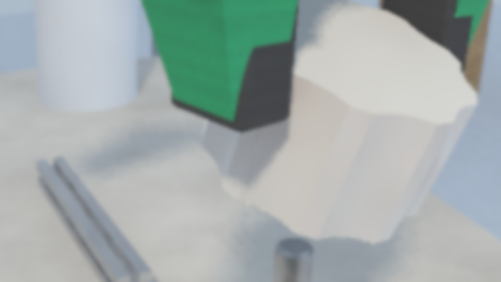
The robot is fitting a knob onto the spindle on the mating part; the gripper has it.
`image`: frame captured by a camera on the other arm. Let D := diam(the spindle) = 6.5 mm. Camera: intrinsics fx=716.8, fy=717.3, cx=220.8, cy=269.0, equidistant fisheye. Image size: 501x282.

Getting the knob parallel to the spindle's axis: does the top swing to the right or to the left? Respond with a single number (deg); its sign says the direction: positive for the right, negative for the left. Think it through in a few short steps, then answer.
Leading end at [312, 163]
20 mm back along its center line: [357, 56]
If it were straight, that would be at [323, 39]
The difference has a component of 34.6 px to the right
At about 6.96 px/mm, that's 34.6 / 6.96 = 5.0 mm
Its top leans asin(5.0 / 20) = 14° that way, so its leading end points to the left
=> -14
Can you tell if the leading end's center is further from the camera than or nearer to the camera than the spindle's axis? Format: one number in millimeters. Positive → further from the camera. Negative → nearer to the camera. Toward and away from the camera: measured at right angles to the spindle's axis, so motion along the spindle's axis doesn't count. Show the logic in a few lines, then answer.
Leading end at [312, 163], spindle at [295, 245]
Gap along the axis ≈ 14.5 mm
Pushed straight on, it lands at [304, 244]
Its miss has a component of 1.2 px further from the camera
Scale that way ≈ 2.91 px/mm
Offset = 1.2 / 2.91 = 0.4 mm
=> 0.4
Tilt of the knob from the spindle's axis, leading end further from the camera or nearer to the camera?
further
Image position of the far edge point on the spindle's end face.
[295, 237]
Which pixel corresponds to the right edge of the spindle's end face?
[310, 246]
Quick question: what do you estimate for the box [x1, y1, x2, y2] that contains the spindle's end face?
[279, 237, 310, 253]
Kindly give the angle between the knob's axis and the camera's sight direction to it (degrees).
57
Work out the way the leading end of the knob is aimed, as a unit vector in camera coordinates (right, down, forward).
[-0.25, 0.68, 0.69]
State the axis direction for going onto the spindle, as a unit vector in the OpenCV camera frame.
[-0.04, 0.86, 0.52]
